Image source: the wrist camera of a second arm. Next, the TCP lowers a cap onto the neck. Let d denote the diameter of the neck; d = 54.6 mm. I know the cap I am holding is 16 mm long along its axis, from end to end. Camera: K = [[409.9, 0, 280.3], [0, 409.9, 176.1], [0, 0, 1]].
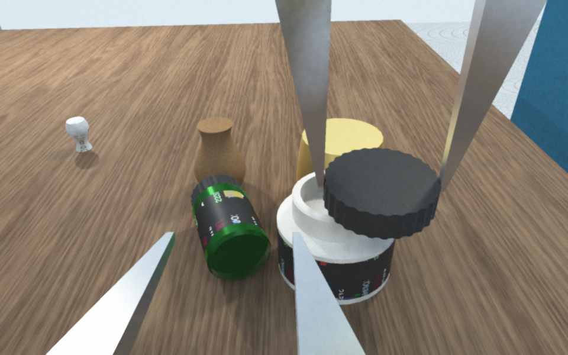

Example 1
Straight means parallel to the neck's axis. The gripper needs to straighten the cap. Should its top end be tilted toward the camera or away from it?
away

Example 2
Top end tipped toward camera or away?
toward

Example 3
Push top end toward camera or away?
away

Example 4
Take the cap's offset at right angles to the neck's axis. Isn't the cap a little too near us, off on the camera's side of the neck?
Yes

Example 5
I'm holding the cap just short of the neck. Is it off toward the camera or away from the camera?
It's off toward the camera.

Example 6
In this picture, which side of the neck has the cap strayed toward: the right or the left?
It has strayed toward the right.

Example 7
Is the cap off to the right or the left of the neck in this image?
The right

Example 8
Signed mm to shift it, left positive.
23.0 mm
